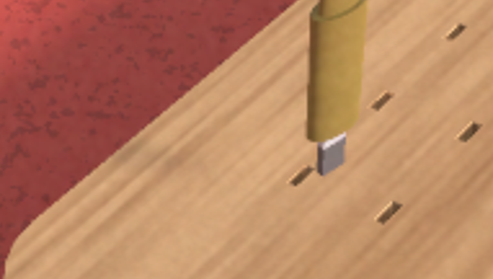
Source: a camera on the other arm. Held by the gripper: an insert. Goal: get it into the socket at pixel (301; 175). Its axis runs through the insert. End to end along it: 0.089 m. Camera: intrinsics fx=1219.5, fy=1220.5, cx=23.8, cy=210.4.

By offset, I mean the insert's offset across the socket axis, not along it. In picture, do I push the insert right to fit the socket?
No
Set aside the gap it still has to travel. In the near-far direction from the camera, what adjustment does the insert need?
Move it farther from the camera.
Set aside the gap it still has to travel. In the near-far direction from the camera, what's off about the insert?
It's too near the camera.
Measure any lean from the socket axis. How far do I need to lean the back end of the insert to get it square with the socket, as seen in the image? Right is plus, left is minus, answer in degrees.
-5.5°
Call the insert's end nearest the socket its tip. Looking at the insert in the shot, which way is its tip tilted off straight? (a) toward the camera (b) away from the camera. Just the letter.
b
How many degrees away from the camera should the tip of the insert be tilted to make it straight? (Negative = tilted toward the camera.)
-5.0°
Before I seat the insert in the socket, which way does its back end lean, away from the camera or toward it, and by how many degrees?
Toward the camera, by 5.0 degrees.
